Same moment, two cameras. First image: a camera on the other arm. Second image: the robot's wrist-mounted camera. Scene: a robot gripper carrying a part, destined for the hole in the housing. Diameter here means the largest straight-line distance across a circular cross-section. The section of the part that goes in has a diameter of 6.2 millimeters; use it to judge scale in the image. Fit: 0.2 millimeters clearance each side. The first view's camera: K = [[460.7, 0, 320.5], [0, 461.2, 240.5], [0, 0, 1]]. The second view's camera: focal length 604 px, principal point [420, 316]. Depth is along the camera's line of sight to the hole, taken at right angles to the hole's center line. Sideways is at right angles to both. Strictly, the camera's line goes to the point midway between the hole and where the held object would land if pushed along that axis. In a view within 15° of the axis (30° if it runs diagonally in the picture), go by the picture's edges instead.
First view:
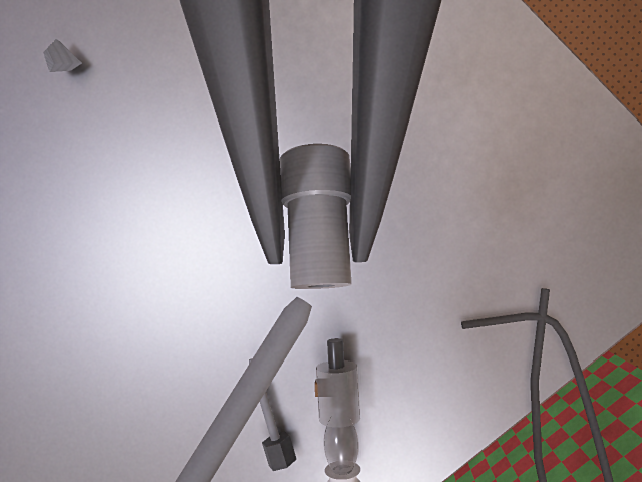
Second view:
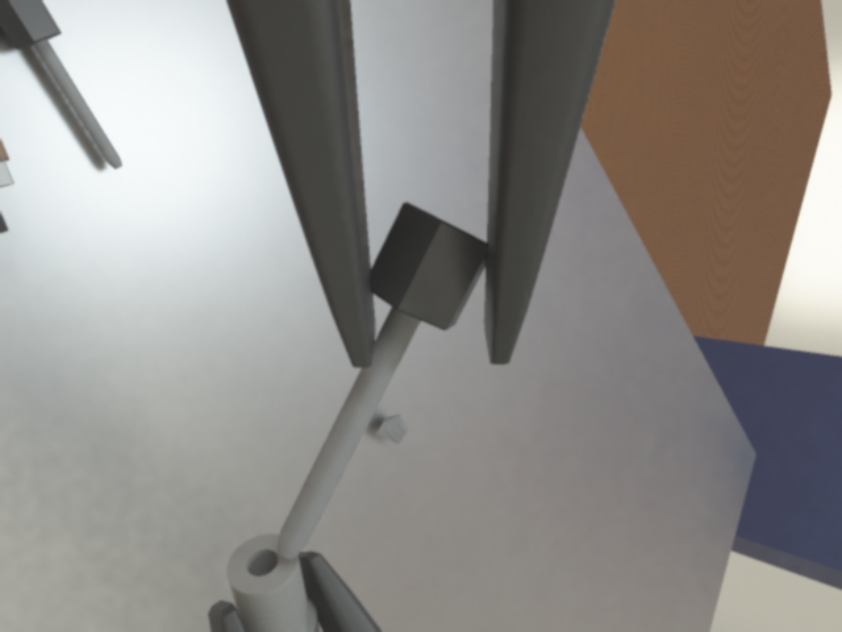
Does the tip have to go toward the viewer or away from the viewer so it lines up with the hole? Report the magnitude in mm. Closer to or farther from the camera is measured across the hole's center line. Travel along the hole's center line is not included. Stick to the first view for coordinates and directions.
Away, 4 mm
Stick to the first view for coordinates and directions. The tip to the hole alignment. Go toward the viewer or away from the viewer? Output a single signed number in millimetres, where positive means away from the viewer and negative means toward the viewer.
4
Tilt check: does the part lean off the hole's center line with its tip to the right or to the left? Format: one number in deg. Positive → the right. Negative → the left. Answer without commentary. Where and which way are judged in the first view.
34
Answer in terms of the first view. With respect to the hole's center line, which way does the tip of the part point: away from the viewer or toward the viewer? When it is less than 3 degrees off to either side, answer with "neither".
Away
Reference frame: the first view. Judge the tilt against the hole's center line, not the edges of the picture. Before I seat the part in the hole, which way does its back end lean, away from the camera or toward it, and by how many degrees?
Toward the camera, by 5 degrees.
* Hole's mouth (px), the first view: [321, 286]
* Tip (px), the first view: [304, 301]
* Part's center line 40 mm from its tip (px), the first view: [201, 466]
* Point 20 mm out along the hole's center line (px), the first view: [325, 373]
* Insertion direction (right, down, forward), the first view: [-0.05, -0.98, 0.19]
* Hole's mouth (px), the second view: [262, 562]
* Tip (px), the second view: [286, 551]
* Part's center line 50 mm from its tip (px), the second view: [394, 337]
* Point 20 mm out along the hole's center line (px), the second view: [245, 494]
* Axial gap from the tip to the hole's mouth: 4 mm
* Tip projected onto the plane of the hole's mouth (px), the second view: [289, 563]
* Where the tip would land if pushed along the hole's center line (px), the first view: [303, 285]
